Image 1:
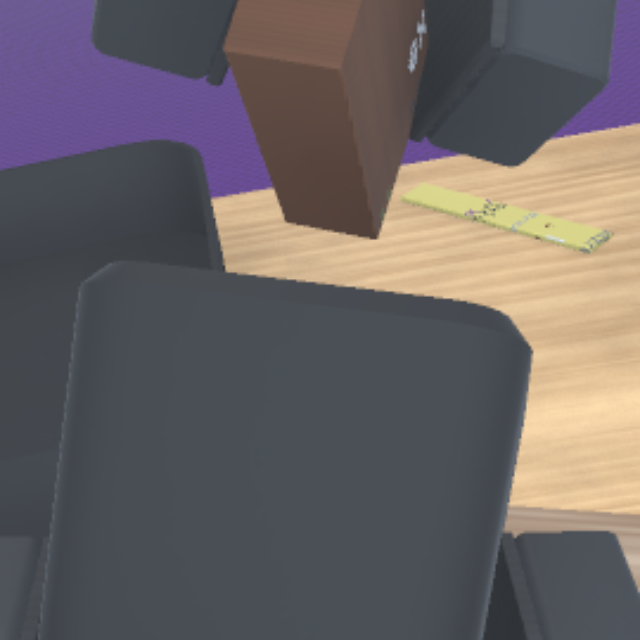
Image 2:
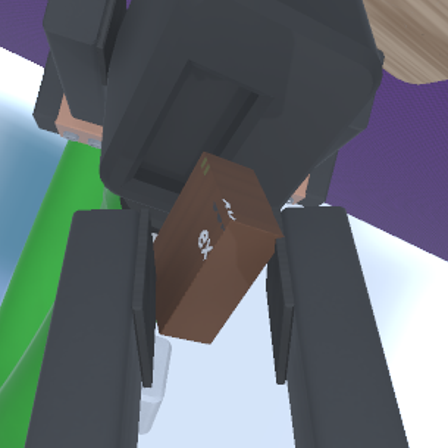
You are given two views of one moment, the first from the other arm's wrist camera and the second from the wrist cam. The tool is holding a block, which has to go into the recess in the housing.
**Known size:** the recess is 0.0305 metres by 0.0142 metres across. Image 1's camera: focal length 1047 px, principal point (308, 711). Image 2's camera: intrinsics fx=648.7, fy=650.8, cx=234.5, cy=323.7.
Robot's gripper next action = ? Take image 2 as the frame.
Swing the block's tail end 10.8° left and 8.9° farther from the camera, pivoting on its leading end. Twist it 2.8° counterclockwise, as seen from its tail end. Move the block 4.7 mm closer to the camera. Then push it straight in.

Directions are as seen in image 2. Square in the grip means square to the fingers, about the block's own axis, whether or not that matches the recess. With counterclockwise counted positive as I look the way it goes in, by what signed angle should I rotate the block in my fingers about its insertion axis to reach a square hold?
29.1°
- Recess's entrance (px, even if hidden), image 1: (271, 323)
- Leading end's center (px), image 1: (309, 156)
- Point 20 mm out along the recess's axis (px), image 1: (301, 121)
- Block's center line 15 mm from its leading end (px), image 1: (352, 15)
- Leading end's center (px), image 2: (195, 217)
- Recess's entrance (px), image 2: (192, 145)
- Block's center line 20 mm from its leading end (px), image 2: (218, 285)
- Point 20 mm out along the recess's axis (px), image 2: (194, 217)
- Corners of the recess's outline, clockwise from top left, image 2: (193, 72), (260, 101), (191, 205), (132, 184)
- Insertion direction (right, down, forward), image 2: [-0.05, -0.82, 0.57]
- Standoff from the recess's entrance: 15.3 mm
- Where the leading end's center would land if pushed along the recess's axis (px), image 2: (194, 163)
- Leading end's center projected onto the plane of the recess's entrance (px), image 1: (285, 317)

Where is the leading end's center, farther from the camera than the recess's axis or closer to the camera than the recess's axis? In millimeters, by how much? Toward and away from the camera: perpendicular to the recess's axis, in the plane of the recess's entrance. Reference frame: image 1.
Closer, 4.6 mm

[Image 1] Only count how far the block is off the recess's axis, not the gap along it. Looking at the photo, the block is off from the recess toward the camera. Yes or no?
Yes
